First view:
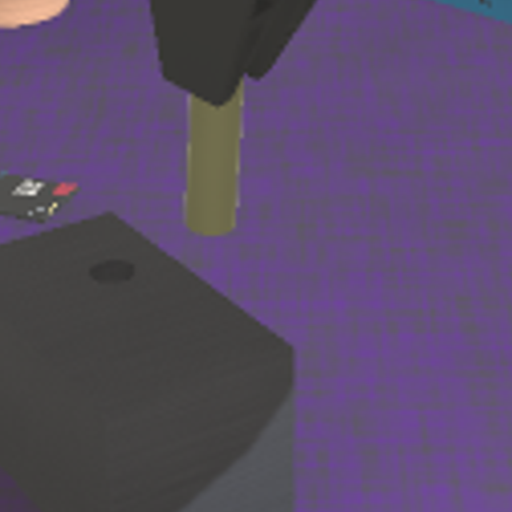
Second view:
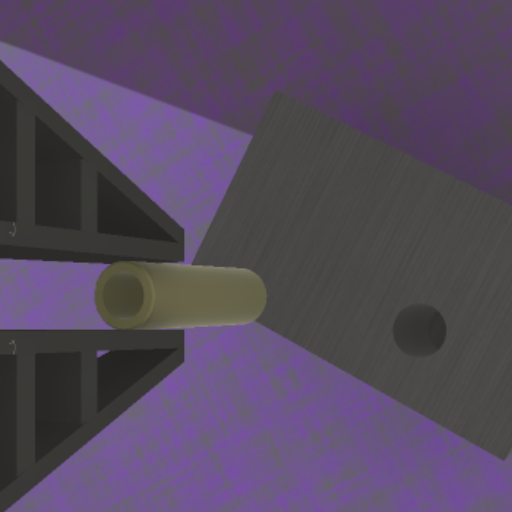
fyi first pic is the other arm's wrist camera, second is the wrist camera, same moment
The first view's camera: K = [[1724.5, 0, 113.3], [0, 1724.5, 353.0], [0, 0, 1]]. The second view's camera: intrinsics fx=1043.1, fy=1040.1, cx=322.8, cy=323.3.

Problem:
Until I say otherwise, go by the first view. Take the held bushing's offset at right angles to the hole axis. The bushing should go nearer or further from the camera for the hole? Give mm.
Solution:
Further, 15.8 mm.
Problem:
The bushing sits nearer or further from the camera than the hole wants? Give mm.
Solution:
Nearer, 15.8 mm.
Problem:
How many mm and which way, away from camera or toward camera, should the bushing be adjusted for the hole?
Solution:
15.8 mm away from the camera.
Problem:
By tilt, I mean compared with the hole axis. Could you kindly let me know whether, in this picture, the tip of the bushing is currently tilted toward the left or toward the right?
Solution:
The tip is tilted toward the left.
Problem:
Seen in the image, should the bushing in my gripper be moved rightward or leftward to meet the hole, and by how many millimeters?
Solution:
Leftward, 15.8 mm
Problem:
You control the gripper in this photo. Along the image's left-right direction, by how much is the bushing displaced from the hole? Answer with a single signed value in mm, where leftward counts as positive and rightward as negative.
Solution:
-15.8 mm
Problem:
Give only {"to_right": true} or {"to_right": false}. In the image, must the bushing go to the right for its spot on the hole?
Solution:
{"to_right": false}
